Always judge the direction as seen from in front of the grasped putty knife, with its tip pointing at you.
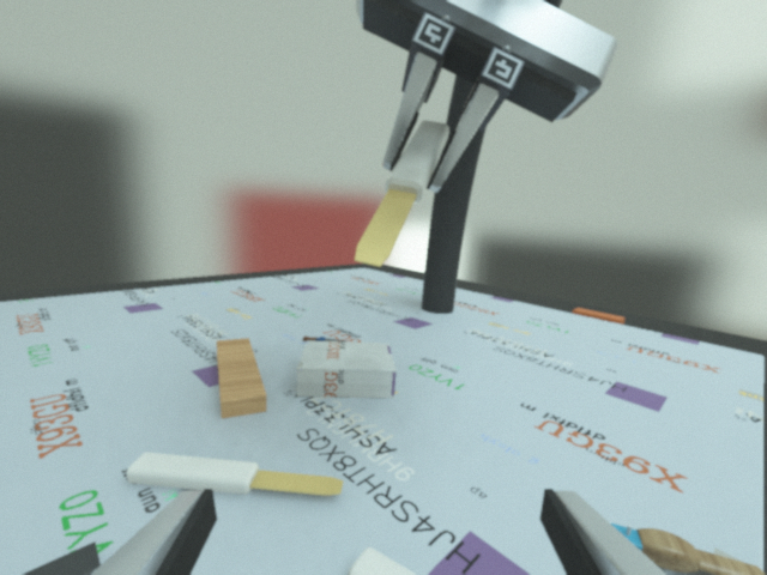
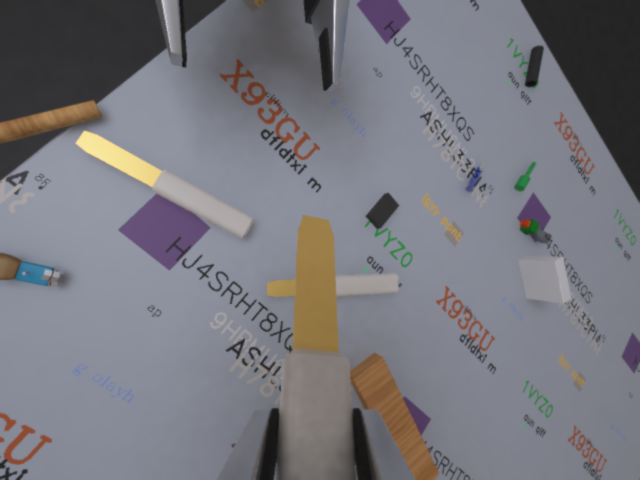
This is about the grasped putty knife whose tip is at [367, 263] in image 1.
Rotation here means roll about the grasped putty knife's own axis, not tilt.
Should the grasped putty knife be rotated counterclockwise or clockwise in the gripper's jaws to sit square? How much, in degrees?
clockwise, 16.6°
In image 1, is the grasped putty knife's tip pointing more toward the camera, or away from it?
toward
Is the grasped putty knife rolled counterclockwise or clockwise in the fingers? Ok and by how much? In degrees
counterclockwise, 16.6°
